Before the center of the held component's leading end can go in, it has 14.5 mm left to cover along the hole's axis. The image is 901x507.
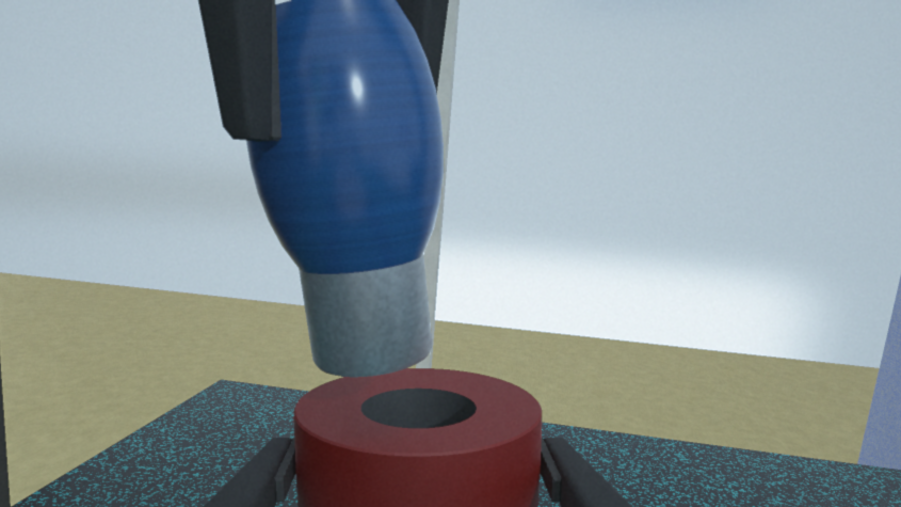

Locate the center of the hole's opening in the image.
(418, 406)

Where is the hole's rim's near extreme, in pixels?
(420, 428)

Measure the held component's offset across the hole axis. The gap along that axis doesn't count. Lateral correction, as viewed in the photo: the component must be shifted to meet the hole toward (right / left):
Right

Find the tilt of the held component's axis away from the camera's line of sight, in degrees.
70.8

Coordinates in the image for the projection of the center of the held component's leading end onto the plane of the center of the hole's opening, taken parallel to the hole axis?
(374, 427)

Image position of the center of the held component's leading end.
(373, 355)

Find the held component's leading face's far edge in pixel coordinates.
(374, 337)

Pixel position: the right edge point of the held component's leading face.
(429, 349)

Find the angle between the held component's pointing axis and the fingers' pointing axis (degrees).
7.3

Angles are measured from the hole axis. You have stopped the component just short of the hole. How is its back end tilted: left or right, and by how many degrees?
Left, 5.9°

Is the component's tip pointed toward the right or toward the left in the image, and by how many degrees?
Toward the right, 5.9°

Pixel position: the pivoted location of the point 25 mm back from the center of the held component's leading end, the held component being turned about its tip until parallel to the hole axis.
(371, 221)

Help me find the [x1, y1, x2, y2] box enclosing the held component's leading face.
[316, 336, 429, 376]

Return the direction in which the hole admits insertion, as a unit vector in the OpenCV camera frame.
[0.00, 0.98, 0.19]

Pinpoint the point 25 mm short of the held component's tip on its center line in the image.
(356, 222)

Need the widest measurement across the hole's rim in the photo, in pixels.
116

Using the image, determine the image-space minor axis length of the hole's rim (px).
40

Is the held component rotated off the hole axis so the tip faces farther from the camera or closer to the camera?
farther

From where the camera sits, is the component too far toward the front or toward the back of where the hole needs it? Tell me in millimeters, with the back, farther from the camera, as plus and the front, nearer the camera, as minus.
-12 mm

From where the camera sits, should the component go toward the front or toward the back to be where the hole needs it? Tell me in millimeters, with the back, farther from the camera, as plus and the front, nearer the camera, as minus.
+12 mm

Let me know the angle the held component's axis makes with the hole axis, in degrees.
7.2
